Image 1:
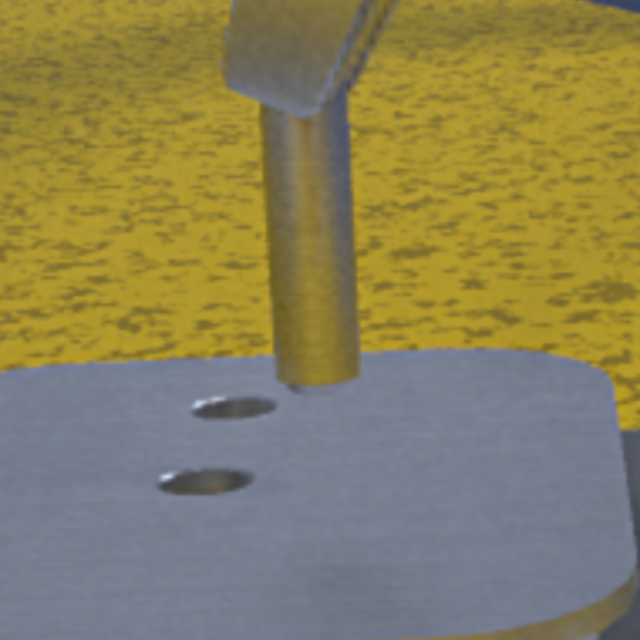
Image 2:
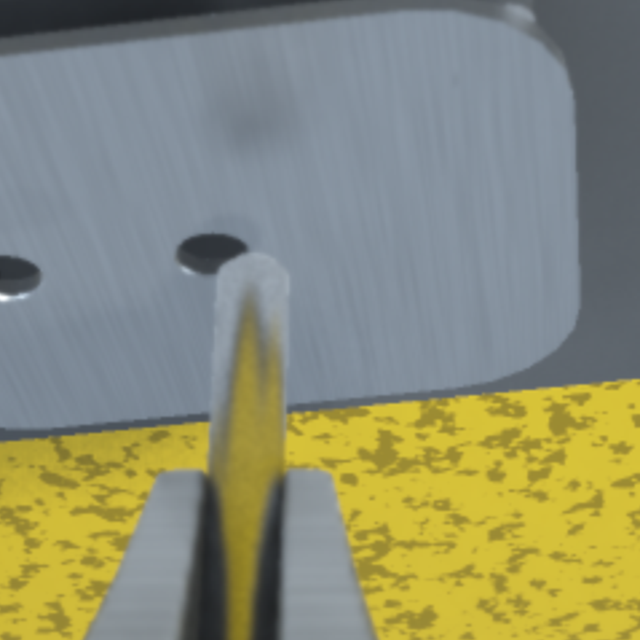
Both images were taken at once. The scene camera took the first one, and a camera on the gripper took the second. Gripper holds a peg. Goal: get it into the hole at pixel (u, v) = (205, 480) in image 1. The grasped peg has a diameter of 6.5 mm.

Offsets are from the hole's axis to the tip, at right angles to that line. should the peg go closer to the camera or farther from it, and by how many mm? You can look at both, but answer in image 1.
farther from the camera, 7 mm
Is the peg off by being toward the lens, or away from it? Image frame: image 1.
Toward the lens, 7 mm.
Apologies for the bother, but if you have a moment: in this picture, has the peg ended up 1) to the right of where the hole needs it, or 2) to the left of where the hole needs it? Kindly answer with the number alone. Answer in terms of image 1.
1
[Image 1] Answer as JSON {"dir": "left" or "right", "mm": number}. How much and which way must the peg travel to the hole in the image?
{"dir": "left", "mm": 9}
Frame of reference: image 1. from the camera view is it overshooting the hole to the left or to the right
to the right
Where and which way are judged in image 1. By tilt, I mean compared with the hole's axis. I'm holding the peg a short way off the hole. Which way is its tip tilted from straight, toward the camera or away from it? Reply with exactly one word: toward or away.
toward
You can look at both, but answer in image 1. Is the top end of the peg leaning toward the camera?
No
